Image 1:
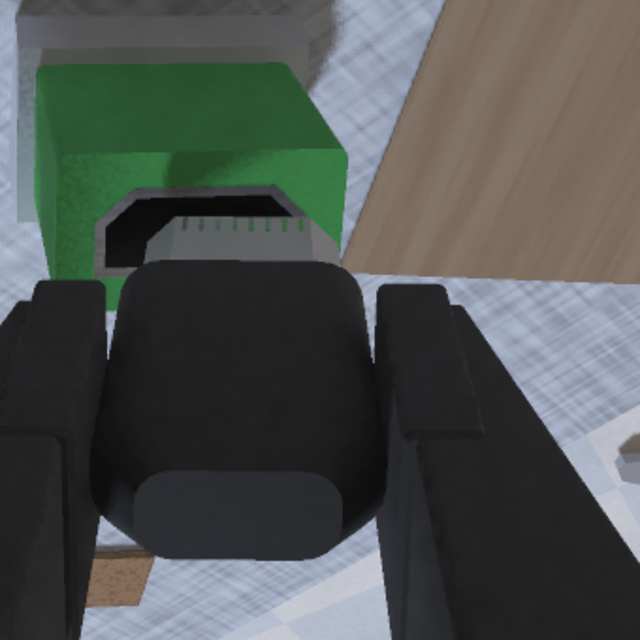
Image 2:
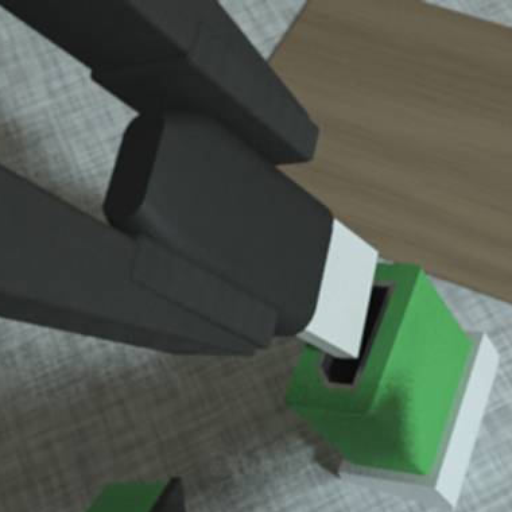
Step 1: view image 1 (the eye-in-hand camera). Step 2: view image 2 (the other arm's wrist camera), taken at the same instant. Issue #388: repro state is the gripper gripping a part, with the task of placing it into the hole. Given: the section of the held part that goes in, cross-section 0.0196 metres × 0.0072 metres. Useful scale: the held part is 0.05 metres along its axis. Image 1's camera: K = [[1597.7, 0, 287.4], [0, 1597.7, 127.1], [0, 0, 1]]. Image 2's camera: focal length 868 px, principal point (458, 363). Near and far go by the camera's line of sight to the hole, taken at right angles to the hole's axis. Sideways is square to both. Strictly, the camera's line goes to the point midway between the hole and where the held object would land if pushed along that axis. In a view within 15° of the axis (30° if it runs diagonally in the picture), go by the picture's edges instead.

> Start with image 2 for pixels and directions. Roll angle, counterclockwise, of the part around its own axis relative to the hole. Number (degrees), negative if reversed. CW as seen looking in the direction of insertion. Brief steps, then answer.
Across its tip, its midline runs from (340, 357) to (362, 253)
Matched to the hole, that would run from (338, 357) to (364, 253)
So it's rolled about 2° counterclockwise
So: 2
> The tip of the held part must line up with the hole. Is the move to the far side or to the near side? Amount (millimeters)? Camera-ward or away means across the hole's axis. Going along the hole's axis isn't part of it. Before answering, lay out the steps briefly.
Image 2: tip at (351, 304), hole at (352, 333)
Image 1: tip at (242, 248), hole at (202, 230)
Let g be the gap along the axis, d the offset away from image 2's camera, and s the offset to the right in image 2
s ≈ 3.1 mm
In image 2 it looks 3.9 mm out along the axis: 0.68 g + 0.74 d - 0.01 s = 3.9
In image 1 it looks 3.3 mm out along the axis: 0.46 g - 0.45 d + 0.76 s = 3.3
Solving: g = 3.8 mm, d = 1.8 mm
So: near side, 1.8 mm
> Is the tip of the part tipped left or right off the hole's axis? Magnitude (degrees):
right, 11°
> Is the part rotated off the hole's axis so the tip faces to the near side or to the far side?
far side
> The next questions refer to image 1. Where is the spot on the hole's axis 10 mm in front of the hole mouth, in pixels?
(220, 274)
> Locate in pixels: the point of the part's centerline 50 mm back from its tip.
(238, 513)
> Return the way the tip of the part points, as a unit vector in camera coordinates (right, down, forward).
[-0.02, -0.32, 0.95]
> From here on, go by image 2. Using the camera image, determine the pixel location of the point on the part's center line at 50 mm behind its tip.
(135, 166)
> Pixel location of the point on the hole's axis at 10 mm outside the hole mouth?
(326, 302)
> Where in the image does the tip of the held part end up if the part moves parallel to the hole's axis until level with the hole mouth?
(361, 316)
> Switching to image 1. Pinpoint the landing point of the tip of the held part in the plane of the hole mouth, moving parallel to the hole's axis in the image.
(235, 232)
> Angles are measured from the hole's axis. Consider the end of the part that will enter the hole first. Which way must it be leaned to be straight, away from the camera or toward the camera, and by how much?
Toward the camera, 8°
